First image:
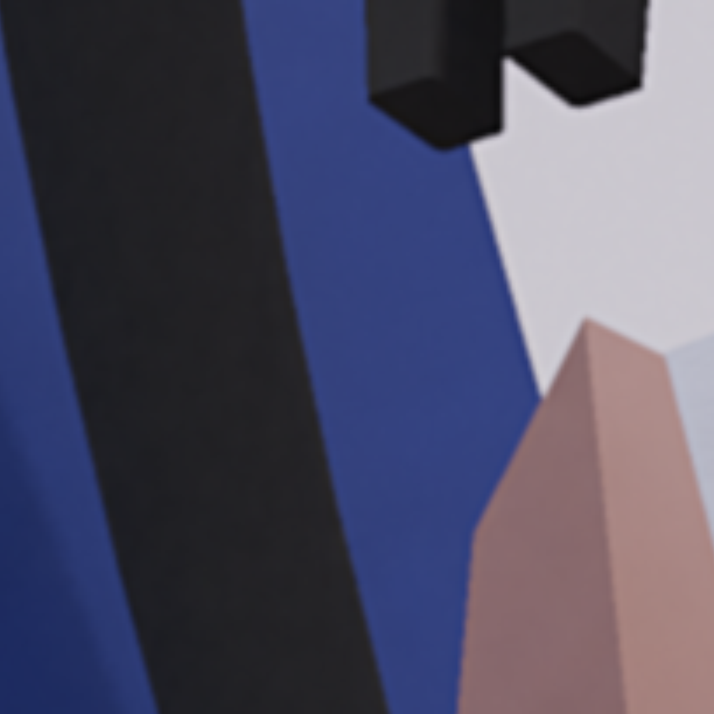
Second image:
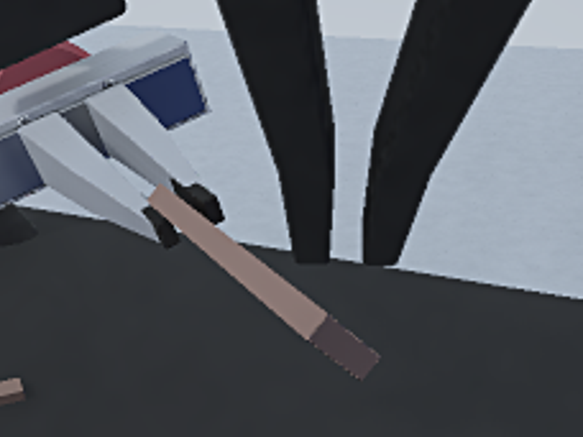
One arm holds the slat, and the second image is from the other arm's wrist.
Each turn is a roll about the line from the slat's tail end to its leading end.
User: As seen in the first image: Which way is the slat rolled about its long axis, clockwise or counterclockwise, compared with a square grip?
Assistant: Clockwise
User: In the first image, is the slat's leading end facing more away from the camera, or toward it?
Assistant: Away
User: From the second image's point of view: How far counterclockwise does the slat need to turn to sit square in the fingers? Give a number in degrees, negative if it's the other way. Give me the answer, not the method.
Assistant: -28.3
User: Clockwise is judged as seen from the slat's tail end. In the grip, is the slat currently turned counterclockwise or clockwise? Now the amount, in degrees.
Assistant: Clockwise, 28.3 degrees
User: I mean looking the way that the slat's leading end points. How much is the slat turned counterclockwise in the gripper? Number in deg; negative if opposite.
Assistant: -28.3
